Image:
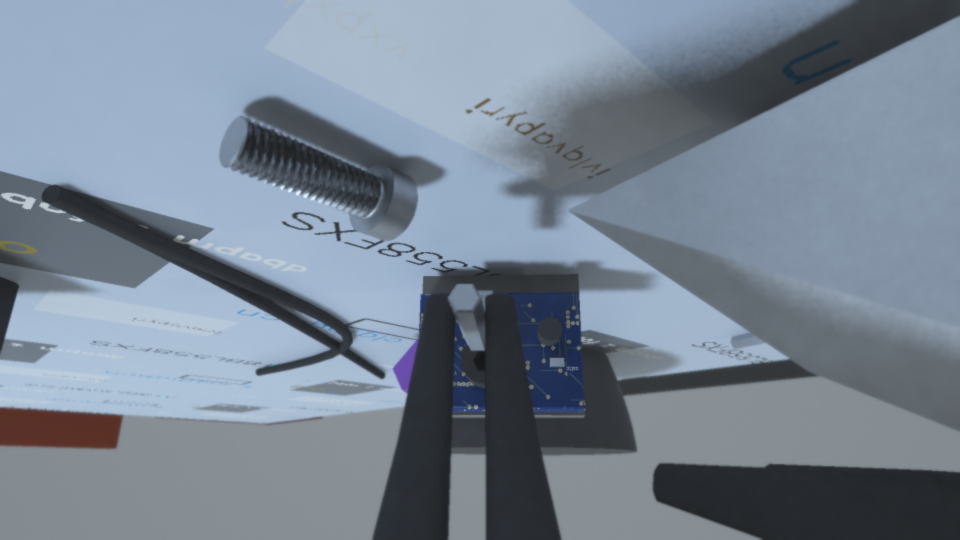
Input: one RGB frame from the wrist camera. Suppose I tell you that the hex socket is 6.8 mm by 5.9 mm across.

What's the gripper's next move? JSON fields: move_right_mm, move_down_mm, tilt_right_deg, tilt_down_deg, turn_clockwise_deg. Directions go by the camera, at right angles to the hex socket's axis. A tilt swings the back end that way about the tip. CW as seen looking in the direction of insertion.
{"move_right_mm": 0.0, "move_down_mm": 0.0, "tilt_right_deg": 0, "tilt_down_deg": 0, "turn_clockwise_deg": 0}
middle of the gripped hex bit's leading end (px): [477, 339]
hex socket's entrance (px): [484, 359]
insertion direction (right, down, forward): [0.07, 0.33, 0.94]
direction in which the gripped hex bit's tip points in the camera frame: [0.07, 0.32, 0.94]

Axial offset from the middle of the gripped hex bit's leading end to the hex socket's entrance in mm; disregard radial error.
Unclear when looking along the axis: roughly 25 to 43 mm. A look from the side would help.
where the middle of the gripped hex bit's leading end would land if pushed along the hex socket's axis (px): [484, 359]
